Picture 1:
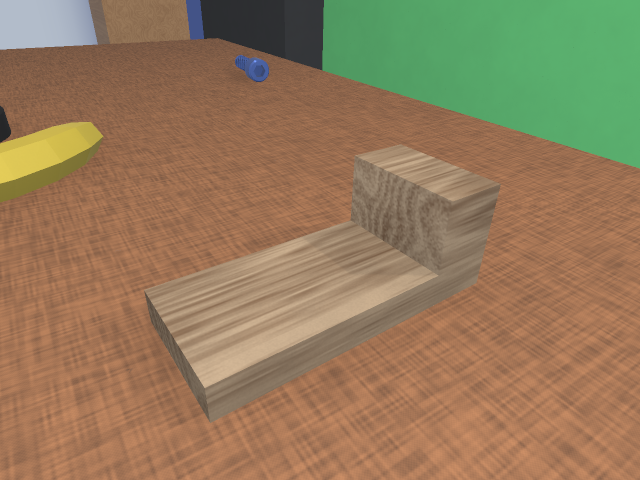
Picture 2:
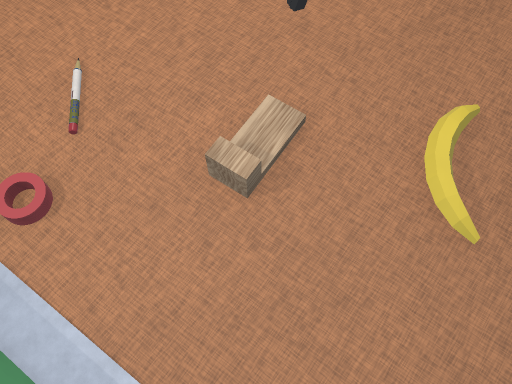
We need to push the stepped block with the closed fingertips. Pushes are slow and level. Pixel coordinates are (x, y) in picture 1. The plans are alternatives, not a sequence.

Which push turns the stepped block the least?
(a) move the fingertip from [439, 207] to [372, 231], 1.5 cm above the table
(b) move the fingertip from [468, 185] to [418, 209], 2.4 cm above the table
(b)

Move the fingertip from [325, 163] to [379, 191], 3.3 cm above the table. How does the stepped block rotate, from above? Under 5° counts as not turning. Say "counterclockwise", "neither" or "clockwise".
clockwise

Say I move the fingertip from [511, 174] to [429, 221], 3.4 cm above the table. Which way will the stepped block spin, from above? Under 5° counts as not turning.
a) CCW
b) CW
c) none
b

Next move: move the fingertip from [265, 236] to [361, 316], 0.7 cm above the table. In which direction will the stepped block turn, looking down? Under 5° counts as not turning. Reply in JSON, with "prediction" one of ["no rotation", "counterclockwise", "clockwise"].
{"prediction": "counterclockwise"}

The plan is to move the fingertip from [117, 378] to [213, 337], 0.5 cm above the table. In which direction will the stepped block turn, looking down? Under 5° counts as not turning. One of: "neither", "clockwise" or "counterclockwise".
neither

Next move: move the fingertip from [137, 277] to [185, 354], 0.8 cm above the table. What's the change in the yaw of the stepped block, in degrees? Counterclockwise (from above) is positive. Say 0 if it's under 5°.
24

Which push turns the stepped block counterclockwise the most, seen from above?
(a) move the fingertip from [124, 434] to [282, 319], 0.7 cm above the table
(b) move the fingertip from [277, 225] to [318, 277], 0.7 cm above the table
(b)

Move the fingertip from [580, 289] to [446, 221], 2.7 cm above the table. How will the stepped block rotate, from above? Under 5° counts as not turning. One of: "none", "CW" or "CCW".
CCW

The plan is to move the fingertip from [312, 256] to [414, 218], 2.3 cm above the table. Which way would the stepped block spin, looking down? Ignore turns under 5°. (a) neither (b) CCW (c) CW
a

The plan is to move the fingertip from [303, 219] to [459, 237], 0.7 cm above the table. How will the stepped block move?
It slides, and turns clockwise by about 35° (seen from above).

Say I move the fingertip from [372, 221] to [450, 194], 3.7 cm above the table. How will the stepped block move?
It slides, and turns counterclockwise by about 5° (seen from above).

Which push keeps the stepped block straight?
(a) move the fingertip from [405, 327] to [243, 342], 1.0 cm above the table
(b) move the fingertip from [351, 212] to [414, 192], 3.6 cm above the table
(b)
